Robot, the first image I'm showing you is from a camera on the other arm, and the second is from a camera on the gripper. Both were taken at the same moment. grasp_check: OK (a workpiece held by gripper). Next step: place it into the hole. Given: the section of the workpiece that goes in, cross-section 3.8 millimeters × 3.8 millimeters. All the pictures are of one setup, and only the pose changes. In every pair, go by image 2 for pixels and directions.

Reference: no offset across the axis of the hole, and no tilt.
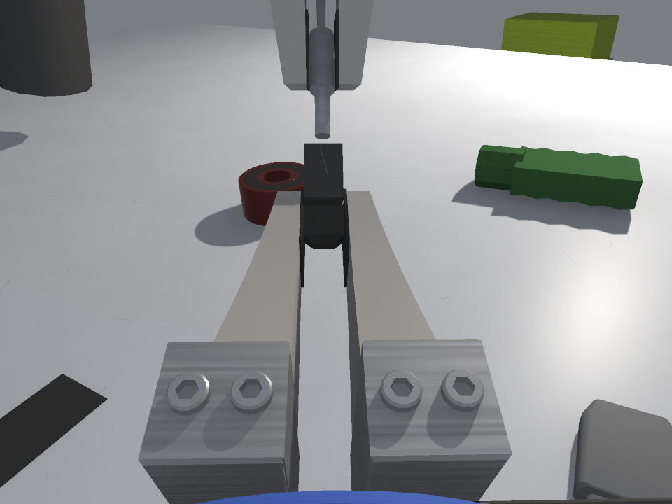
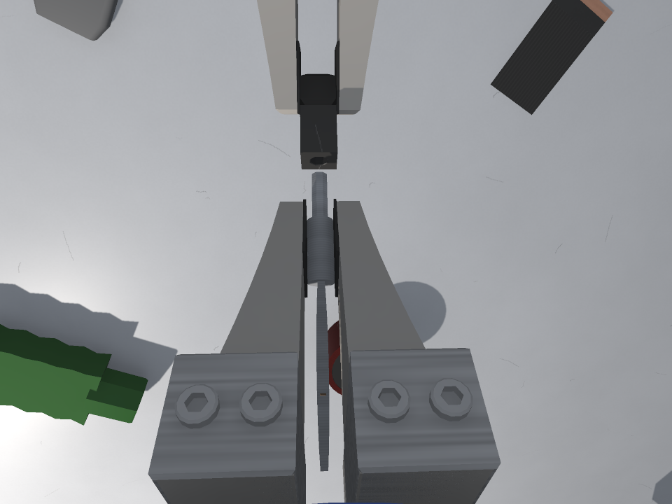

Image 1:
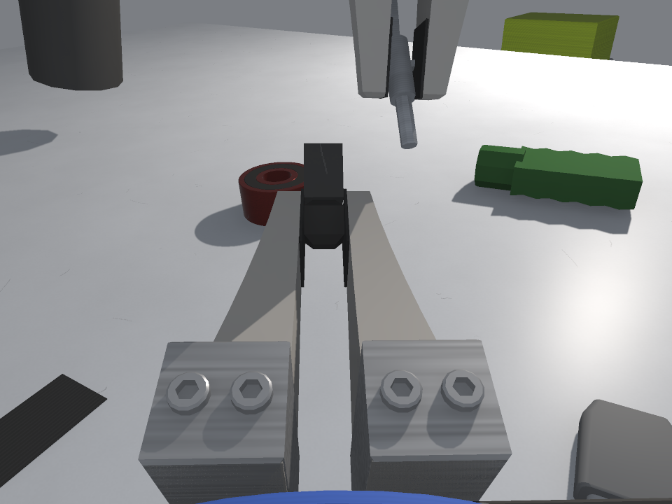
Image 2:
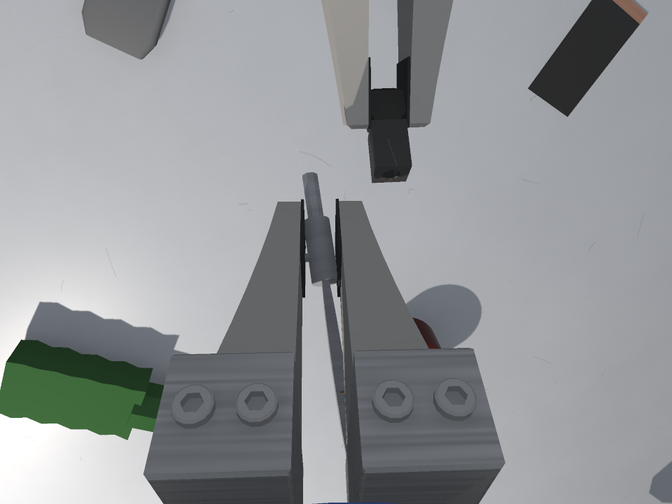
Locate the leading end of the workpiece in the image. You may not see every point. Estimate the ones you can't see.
[309, 175]
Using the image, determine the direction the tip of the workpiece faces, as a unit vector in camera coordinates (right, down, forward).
[-0.15, -0.94, 0.29]

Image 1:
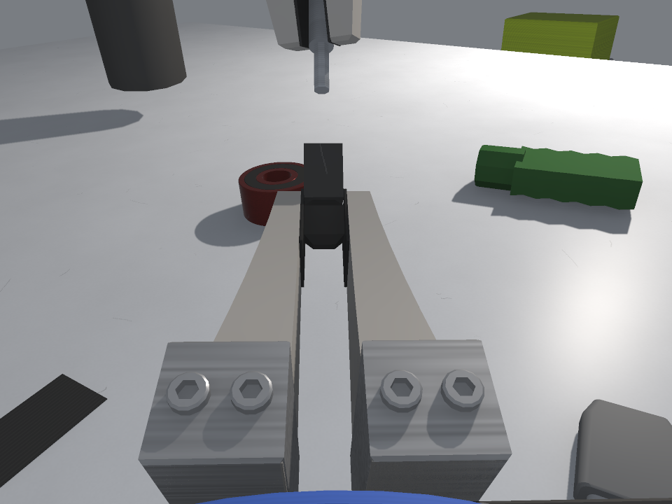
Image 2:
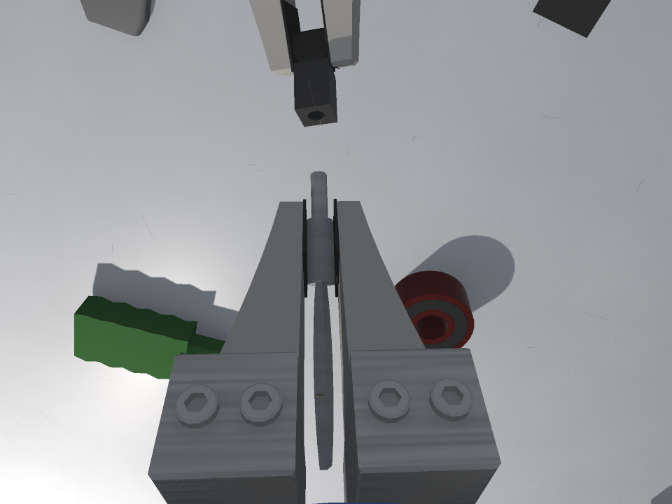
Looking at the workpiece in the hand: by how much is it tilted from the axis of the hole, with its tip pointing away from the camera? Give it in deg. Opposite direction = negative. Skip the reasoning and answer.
0
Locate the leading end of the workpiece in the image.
[318, 174]
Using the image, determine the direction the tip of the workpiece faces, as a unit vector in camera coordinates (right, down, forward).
[-0.03, -0.97, 0.25]
